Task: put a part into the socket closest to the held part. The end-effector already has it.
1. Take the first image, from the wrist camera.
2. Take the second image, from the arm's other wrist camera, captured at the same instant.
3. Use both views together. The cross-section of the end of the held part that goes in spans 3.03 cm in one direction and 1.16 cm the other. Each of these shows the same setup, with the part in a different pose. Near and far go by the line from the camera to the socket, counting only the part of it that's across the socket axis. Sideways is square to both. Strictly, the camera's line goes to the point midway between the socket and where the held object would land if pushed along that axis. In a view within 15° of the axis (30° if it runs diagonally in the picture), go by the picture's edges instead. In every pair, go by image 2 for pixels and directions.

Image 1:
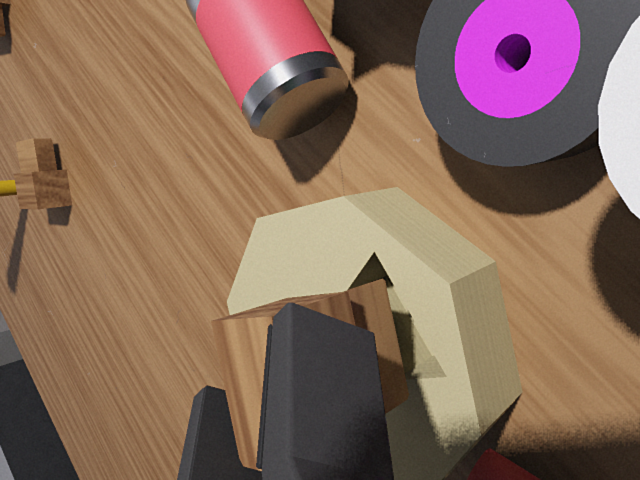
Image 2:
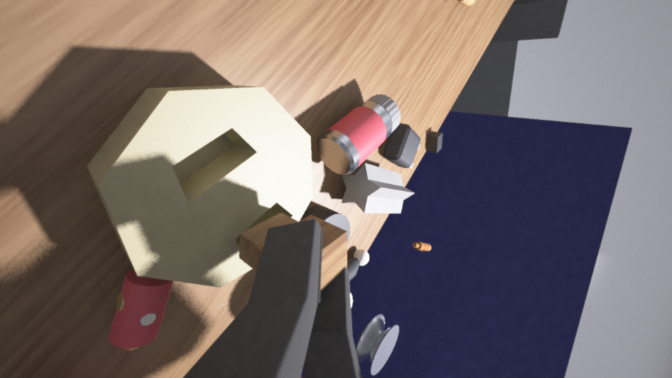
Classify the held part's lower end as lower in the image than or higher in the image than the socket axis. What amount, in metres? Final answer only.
0.0013 m lower

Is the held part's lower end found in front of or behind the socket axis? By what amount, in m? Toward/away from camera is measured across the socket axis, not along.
0.0026 m in front
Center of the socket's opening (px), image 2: [264, 229]
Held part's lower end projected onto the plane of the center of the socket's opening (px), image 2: [259, 229]

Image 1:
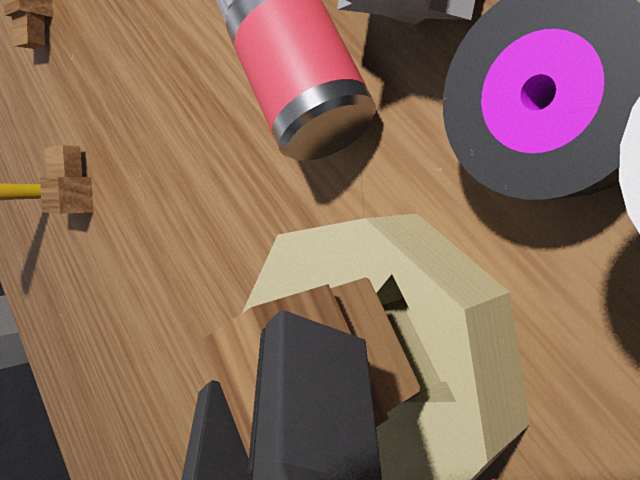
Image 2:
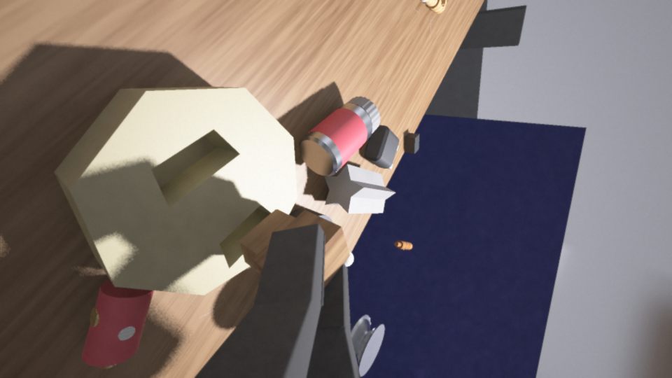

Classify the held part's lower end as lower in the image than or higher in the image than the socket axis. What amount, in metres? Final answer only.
0.0038 m higher

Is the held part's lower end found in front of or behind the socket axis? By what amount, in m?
0.0011 m behind
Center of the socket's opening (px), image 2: [248, 232]
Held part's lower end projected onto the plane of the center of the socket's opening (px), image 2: [254, 226]

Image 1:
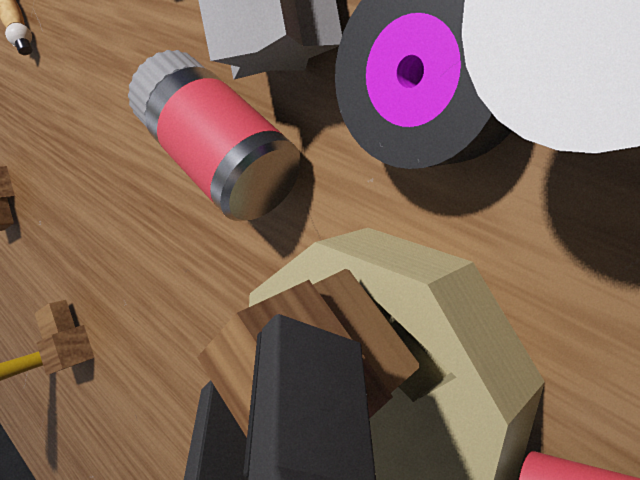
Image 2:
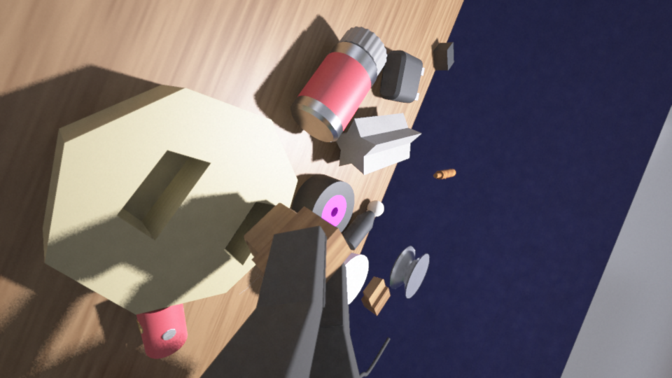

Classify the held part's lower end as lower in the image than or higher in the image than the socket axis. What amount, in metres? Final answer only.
0.0066 m higher

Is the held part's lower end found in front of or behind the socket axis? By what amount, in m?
0.0025 m behind
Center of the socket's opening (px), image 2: [251, 230]
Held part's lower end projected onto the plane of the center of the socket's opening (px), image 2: [263, 222]
